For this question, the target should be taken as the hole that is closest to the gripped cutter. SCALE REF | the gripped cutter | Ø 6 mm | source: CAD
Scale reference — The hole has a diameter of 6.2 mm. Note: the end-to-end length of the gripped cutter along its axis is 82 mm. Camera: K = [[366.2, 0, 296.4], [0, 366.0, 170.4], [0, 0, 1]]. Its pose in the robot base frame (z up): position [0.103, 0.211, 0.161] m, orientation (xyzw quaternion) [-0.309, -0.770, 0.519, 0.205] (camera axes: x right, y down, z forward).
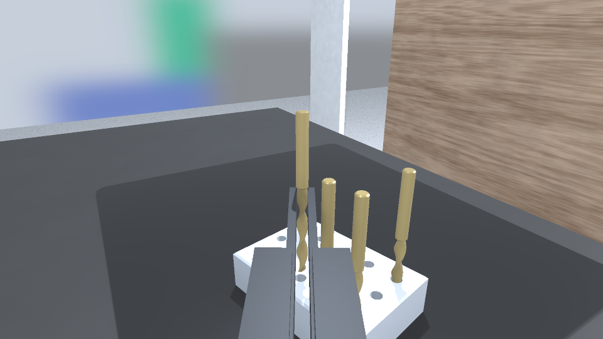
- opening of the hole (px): (300, 277)
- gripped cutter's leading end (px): (302, 269)
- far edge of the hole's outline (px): (300, 274)
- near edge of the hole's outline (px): (300, 281)
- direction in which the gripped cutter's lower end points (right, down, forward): [0.00, 0.95, 0.31]
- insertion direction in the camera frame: [0.00, 0.93, 0.38]
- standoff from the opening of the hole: 5.7 mm
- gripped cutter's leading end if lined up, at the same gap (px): (300, 268)
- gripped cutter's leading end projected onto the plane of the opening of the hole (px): (302, 278)
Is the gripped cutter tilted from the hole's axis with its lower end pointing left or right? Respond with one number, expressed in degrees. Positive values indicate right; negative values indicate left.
0
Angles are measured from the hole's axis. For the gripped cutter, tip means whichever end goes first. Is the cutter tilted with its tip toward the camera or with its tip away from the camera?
It's tilted 4° with its tip toward the camera.
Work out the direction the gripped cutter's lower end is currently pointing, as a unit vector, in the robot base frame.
[0.05, 0.05, -1.00]
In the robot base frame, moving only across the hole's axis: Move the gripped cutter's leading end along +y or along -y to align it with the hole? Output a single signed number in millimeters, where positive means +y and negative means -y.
-0.8
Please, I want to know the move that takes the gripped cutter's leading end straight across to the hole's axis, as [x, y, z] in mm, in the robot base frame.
[0.4, -0.8, 0.0]
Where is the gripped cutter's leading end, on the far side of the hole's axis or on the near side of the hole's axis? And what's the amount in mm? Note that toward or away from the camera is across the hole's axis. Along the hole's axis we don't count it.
near side, 0.3 mm
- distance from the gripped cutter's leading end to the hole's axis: 0.9 mm
